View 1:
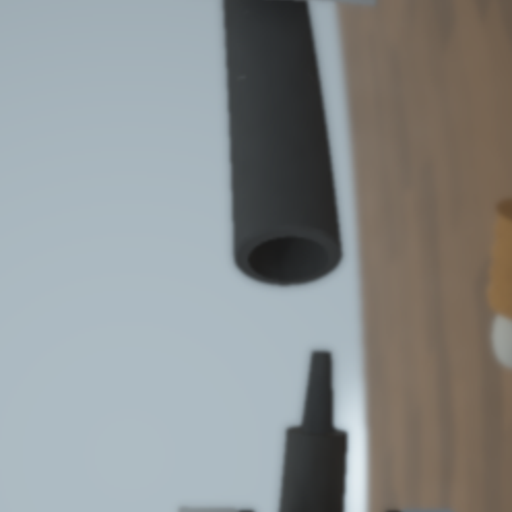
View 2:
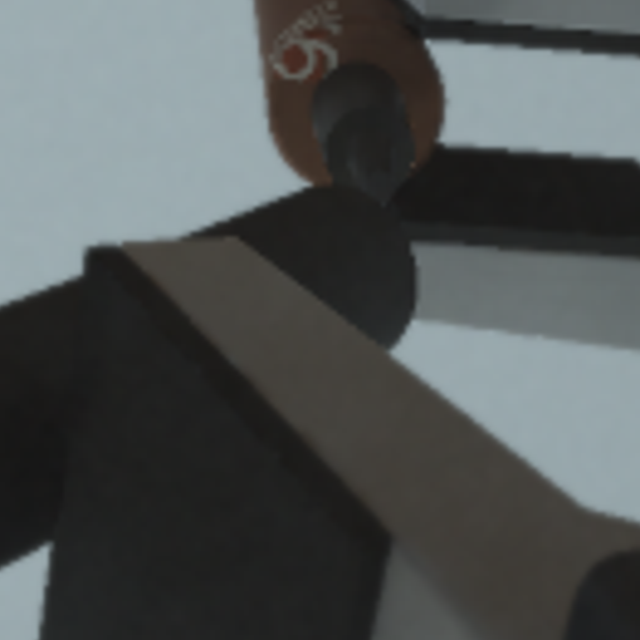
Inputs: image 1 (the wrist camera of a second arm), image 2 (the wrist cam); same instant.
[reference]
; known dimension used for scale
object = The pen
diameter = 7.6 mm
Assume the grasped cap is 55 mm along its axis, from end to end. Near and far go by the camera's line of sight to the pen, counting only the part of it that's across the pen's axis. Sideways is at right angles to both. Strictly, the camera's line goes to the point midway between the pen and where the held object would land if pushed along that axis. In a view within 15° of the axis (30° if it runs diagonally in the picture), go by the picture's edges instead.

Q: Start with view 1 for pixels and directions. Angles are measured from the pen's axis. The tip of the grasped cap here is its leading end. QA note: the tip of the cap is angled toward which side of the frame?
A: Right
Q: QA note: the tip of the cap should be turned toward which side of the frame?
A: Left
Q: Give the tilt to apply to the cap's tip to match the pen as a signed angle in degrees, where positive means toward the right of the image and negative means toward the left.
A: -5°
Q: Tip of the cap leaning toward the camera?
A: Yes
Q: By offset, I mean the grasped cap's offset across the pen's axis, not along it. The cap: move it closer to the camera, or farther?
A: Closer
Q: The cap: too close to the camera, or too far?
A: Too far
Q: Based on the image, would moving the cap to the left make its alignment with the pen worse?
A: Yes
